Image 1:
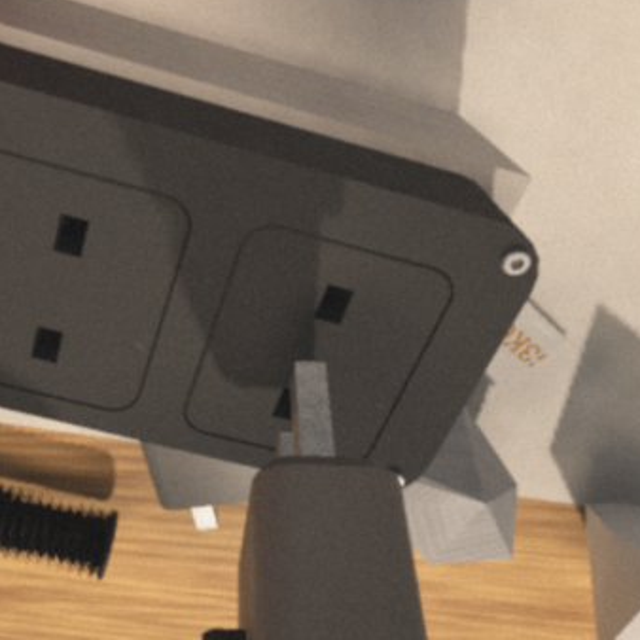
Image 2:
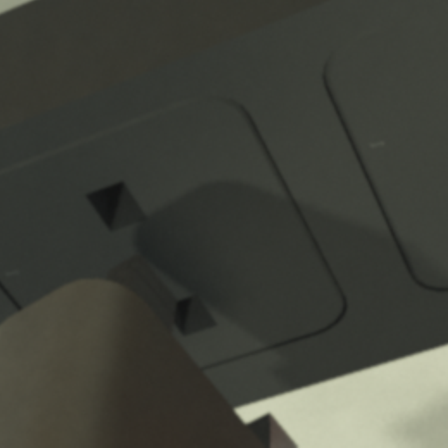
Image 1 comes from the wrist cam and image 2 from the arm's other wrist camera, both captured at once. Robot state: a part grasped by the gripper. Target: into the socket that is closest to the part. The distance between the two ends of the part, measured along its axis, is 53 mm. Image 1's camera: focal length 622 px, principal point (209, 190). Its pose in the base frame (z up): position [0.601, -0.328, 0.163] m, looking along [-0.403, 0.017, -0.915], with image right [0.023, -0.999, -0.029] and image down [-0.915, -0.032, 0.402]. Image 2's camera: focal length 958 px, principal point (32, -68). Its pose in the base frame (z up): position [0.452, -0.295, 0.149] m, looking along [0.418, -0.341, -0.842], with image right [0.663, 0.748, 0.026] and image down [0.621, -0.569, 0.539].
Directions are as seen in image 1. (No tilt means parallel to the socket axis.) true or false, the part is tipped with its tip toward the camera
true
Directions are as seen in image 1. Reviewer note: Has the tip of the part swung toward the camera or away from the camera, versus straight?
The tip has swung 21° toward the camera.
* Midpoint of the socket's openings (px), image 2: (155, 263)
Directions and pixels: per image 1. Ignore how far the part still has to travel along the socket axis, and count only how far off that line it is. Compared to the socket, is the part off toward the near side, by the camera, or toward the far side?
Toward the near side, 2 mm.
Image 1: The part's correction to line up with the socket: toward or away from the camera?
Away
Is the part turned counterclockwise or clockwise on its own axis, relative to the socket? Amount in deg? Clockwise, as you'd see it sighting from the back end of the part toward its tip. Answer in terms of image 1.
15° counterclockwise
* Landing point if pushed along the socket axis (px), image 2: (187, 254)
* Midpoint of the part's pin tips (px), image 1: (297, 406)
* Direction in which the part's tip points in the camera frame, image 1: [0.04, -0.71, 0.70]
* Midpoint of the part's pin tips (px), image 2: (208, 360)
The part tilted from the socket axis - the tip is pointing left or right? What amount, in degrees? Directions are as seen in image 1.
5° right
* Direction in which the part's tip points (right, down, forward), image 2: [0.22, -0.27, 0.94]
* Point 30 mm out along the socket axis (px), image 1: (339, 510)
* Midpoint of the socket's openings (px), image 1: (311, 356)
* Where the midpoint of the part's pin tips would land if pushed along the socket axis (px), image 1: (289, 349)
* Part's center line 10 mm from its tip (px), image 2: (203, 433)
